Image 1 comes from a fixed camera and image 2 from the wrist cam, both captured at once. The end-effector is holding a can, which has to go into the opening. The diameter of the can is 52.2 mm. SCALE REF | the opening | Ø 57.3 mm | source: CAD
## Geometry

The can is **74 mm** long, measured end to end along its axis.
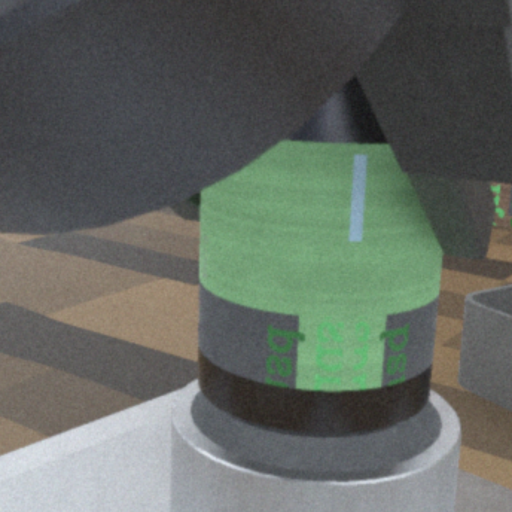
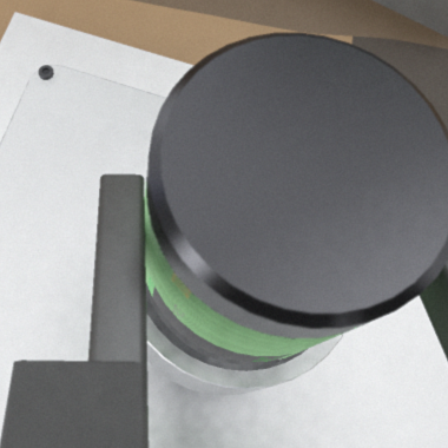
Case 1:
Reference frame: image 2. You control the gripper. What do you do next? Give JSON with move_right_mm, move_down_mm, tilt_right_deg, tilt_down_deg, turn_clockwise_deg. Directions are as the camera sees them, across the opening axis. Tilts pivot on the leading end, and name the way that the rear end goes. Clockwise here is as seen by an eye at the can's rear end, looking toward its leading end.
{"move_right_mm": 0.3, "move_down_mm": -1.8, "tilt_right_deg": 0, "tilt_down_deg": 0, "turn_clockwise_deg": 0}
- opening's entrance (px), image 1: [315, 410]
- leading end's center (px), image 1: [312, 389]
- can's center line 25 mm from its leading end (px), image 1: [318, 283]
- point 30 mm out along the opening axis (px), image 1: [322, 285]
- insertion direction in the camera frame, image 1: [-0.03, 0.97, 0.24]
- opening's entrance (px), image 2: [237, 258]
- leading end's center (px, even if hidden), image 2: [239, 260]
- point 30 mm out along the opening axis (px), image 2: [256, 229]
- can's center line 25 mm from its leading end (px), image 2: [256, 236]
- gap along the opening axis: 5.8 mm
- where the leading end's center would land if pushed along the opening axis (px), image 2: [236, 264]
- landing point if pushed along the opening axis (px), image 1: [311, 412]
